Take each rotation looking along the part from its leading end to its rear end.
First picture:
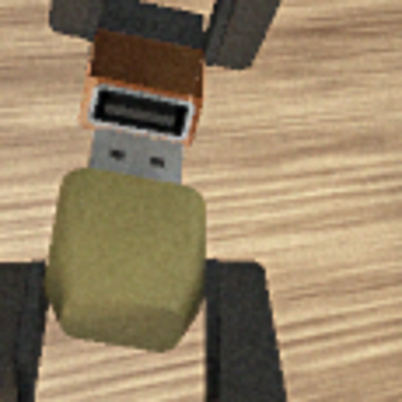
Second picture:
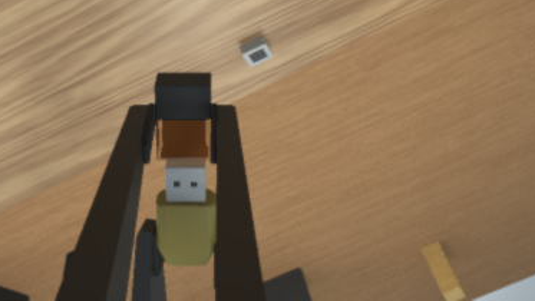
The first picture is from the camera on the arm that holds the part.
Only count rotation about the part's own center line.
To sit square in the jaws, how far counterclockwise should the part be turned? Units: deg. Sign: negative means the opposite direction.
-13
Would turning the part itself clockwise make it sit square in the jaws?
Yes
